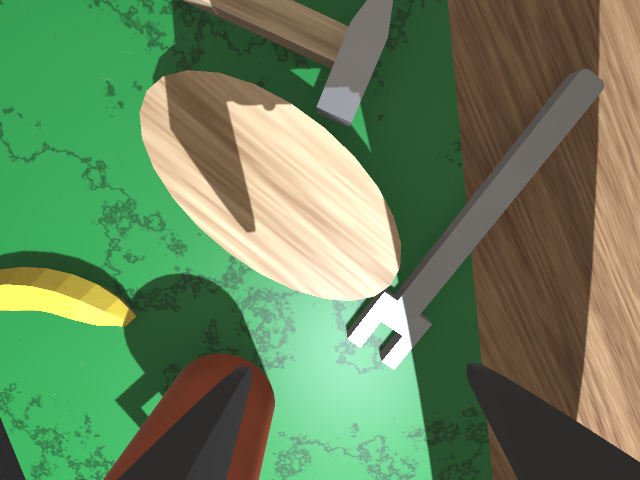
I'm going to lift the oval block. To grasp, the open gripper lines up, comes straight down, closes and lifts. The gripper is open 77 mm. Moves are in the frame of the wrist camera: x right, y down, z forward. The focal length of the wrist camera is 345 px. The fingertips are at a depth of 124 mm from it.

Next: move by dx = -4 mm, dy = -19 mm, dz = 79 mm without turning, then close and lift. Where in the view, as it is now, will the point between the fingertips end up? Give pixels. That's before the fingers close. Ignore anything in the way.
(335, 287)

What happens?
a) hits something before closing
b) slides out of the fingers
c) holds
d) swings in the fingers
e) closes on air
b

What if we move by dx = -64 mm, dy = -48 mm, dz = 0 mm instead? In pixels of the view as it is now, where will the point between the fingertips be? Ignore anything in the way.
(180, 237)

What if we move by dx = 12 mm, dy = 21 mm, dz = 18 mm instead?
(382, 406)

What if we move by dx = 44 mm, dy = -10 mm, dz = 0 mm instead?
(480, 342)

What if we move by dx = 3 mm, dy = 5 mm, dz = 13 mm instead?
(363, 370)
